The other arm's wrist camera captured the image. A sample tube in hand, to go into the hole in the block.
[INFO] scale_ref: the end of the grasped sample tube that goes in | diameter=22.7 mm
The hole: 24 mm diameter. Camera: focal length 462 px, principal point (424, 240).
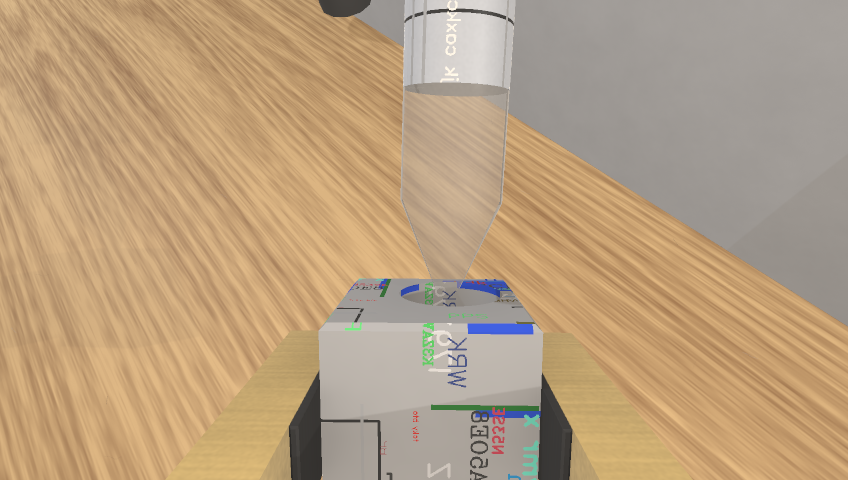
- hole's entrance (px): (450, 292)
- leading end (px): (447, 288)
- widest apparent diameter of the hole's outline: 103 px
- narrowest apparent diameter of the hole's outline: 24 px
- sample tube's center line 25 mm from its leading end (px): (451, 180)
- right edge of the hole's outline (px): (502, 293)
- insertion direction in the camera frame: [0.00, 0.99, 0.12]
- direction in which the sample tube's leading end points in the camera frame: [-0.03, 0.98, 0.19]
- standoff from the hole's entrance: 1.2 mm
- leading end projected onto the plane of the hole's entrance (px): (447, 293)

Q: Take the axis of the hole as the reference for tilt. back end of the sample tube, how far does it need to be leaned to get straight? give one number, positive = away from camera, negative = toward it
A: +4°

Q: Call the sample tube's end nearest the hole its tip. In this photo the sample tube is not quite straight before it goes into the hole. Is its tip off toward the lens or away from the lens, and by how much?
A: Away from the lens, 4°

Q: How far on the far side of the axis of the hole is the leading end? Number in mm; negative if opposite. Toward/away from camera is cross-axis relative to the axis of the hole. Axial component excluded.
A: -0.6

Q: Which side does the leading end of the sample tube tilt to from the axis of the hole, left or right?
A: left

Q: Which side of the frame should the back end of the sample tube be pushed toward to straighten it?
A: Left
